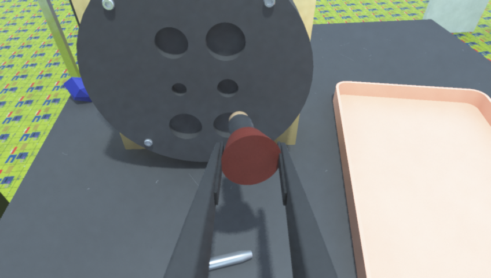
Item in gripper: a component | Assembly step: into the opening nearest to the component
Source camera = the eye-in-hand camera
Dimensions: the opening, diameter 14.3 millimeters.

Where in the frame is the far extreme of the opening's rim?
[228, 97]
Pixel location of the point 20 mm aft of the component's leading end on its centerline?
[243, 137]
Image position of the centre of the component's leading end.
[238, 119]
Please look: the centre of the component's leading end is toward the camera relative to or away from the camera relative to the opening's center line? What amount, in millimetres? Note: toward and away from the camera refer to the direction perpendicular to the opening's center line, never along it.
4.8 mm away
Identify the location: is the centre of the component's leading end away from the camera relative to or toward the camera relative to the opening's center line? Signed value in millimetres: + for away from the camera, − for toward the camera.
4.8
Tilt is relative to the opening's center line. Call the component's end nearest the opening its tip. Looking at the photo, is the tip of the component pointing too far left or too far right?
It's pointing too far left.
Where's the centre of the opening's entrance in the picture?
[227, 88]
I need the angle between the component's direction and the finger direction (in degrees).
10
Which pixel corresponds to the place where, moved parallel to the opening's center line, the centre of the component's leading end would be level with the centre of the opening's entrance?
[237, 94]
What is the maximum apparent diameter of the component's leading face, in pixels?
19
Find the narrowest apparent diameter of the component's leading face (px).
17
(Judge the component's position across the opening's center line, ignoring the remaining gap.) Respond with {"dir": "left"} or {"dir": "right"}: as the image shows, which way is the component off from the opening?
{"dir": "right"}
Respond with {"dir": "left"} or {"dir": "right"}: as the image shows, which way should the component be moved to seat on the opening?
{"dir": "left"}
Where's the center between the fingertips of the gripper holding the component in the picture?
[250, 147]
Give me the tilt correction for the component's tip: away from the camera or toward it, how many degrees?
Toward the camera, 9°
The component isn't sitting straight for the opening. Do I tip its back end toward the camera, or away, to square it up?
Away
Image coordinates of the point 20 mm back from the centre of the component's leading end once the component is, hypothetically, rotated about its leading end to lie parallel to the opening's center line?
[239, 141]
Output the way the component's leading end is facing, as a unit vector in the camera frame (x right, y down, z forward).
[-0.17, -0.54, 0.82]
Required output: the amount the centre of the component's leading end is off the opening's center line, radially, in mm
8.2
